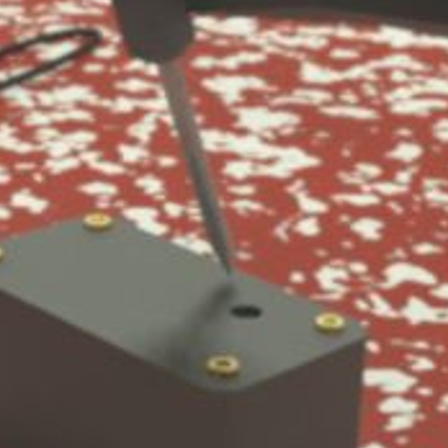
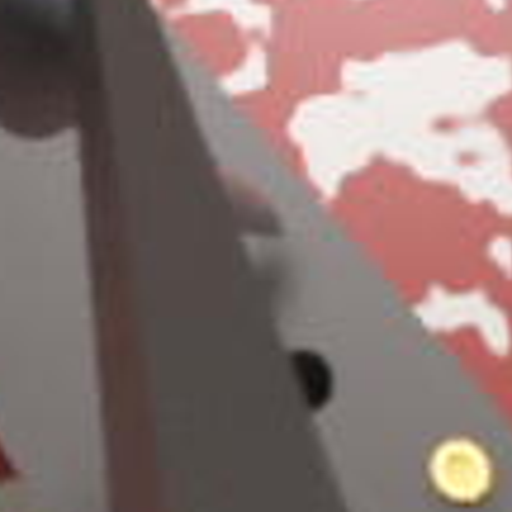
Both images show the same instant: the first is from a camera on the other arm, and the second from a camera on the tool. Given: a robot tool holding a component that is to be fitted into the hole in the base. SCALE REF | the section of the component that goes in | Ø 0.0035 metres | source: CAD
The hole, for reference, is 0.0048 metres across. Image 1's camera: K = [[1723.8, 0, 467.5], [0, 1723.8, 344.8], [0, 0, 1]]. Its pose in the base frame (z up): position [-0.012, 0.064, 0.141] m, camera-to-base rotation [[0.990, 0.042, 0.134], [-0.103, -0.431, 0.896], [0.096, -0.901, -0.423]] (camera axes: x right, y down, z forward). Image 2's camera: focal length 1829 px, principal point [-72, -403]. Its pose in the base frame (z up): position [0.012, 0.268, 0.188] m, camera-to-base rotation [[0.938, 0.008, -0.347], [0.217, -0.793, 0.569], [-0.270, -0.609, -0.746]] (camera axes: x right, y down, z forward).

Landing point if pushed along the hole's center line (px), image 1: [229, 281]
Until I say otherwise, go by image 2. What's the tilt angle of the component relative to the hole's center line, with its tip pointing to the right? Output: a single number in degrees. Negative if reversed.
17
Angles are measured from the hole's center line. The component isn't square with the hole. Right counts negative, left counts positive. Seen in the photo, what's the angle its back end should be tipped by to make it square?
-17°
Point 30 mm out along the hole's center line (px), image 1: [254, 125]
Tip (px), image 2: [281, 233]
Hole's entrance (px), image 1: [246, 311]
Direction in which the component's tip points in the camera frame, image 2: [0.54, 0.53, 0.65]
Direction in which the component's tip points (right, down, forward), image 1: [0.19, 0.84, 0.51]
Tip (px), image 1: [230, 274]
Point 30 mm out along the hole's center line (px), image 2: [251, 254]
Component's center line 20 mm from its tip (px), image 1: [196, 162]
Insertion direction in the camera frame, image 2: [0.27, 0.61, 0.75]
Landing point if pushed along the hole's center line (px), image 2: [283, 238]
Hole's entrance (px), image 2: [302, 380]
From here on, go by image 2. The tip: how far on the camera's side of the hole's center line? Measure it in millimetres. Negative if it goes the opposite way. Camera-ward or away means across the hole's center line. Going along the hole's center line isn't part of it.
-11.3
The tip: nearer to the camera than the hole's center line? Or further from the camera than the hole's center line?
Further
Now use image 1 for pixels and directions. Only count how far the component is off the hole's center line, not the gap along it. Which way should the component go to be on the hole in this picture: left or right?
right
